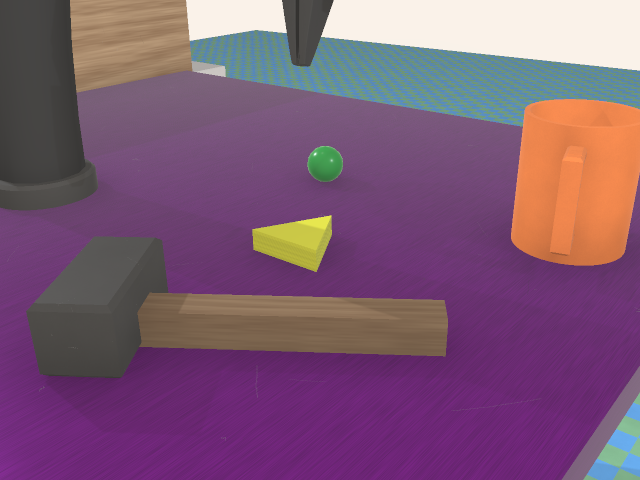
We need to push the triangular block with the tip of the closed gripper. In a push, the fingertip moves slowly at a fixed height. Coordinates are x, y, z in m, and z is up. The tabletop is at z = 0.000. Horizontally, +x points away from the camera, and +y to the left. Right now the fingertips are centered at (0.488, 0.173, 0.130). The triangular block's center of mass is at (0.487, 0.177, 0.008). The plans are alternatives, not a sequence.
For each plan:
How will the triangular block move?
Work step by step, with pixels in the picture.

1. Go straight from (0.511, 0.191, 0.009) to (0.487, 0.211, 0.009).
Center of mass: (300, 241)
Path: (281, 226) to (252, 240)
Looking along the push, its line passes 0.027 m right of the center of mass.
Pushing on the right turns it counterclockwise.
Answer: It slides, and turns counterclockwise by about 15° (seen from above).

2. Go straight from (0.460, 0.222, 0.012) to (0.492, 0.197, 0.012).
Center of mass: (300, 241)
Path: (230, 253) to (271, 233)
Looking along the push, its line passes 0.019 m left of the center of mass.
Pushing on the left turns it clockwise.
Answer: It slides, and turns clockwise by about 25° (seen from above).

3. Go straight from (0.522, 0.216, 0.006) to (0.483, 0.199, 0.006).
Center of mass: (300, 241)
Path: (249, 224) to (268, 245)
Looking along the push, its line passes 0.022 m right of the center of mass.
Pushing on the right turns it counterclockwise.
Answer: It slides, and turns counterclockwise by about 25° (seen from above).

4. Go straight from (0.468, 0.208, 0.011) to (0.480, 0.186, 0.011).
Center of mass: (300, 241)
Path: (253, 248) to (286, 241)
Looking along the push, its line passes 0.001 m right of the center of mass.
That leaves almost no lever to turn it.
Answer: It slides along with almost no turn.

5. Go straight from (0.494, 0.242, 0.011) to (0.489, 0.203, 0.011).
Center of mass: (300, 241)
Path: (208, 234) to (263, 236)
The line of the push goes through the center of mass.
That leaves almost no lever to turn it.
Answer: It slides along with almost no turn.

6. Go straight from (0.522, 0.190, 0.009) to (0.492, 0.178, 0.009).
Center of mass: (300, 241)
Path: (283, 220) to (298, 236)
The line of the push goes through the center of mass.
That leaves almost no lever to turn it.
Answer: It slides along with almost no turn.
